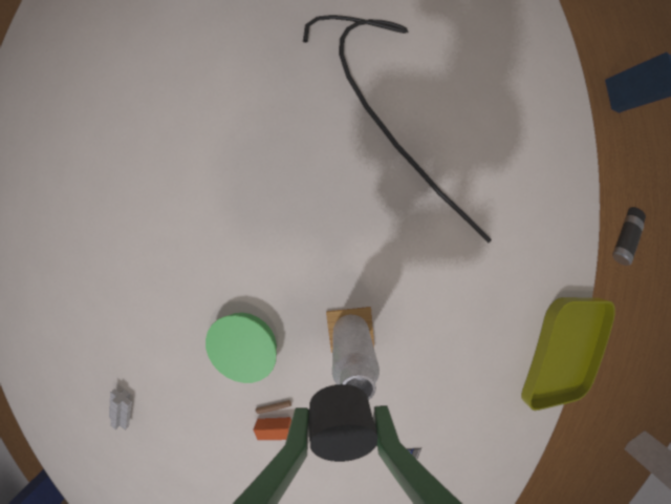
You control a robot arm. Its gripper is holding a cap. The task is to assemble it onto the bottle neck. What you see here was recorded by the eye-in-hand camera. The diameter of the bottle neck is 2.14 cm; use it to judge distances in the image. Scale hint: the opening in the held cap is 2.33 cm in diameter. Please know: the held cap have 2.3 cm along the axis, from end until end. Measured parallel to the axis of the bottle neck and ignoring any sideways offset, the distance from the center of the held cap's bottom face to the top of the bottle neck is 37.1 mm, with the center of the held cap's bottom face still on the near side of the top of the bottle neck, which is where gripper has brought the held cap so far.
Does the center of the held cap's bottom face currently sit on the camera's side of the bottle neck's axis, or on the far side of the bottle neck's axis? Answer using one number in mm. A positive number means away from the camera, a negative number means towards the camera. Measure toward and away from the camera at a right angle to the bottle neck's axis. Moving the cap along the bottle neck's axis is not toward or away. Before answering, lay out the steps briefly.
Leading end at (339, 404), bottle neck at (358, 389)
Gap along the axis ≈ 37.1 mm
Pushed straight on, it lands at (338, 365)
Its miss has a component of 25.6 px towards the camera
Scale that way ≈ 1.44 px/mm
Offset = 25.6 / 1.44 = 17.8 mm
Answer: -17.8
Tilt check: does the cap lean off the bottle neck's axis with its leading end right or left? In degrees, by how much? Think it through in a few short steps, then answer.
Leading end at (339, 404)
20 mm back along its center line: (343, 439)
If it were straight, that would be at (339, 433)
The difference has a component of 3.3 px right
At about 2.57 px/mm, that's 3.3 / 2.57 = 1.3 mm
Its tail end leans asin(1.3 / 20) = 4° that way, so its leading end points left
Answer: 4° left
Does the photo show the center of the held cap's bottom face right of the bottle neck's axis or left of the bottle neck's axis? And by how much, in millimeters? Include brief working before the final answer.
Leading end at (339, 404), bottle neck at (358, 389)
Gap along the axis ≈ 37.1 mm
Pushed straight on, it lands at (338, 365)
Its miss has a component of 17.7 px left
Scale that way ≈ 1.75 px/mm
Offset = 17.7 / 1.75 = 10.1 mm
Answer: 10.1 mm left
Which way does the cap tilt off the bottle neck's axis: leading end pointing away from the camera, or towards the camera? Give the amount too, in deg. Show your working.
Leading end at (339, 404)
20 mm back along its center line: (343, 439)
If it were straight, that would be at (339, 433)
The difference has a component of 5.8 px away from the camera
At about 1.74 px/mm, that's 5.8 / 1.74 = 3.3 mm
Its tail end leans asin(3.3 / 20) = 9° that way, so its leading end points towards the camera
Answer: 9° towards
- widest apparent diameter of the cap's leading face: 59 px
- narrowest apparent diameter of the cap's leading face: 39 px
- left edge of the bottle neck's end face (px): (340, 391)
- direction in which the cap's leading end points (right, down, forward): [-0.09, -0.26, 0.96]
